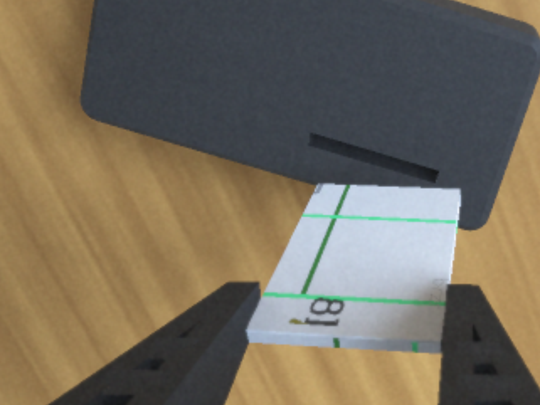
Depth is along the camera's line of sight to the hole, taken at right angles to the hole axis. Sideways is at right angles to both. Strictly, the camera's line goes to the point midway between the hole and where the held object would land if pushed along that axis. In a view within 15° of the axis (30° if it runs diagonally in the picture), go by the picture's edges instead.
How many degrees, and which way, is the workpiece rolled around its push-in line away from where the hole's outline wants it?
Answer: 17° counterclockwise.
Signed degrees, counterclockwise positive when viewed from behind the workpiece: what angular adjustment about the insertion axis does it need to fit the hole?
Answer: -17
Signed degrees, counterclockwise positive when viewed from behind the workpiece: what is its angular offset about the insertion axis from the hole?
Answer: +17
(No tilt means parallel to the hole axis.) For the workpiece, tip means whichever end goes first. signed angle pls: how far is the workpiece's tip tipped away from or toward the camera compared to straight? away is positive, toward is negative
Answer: -10°
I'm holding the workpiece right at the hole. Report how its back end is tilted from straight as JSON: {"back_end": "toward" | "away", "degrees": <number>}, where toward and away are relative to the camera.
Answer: {"back_end": "away", "degrees": 10}
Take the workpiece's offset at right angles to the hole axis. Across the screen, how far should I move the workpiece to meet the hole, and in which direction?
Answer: 5 mm to the left
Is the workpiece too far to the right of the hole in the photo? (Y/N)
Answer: Y
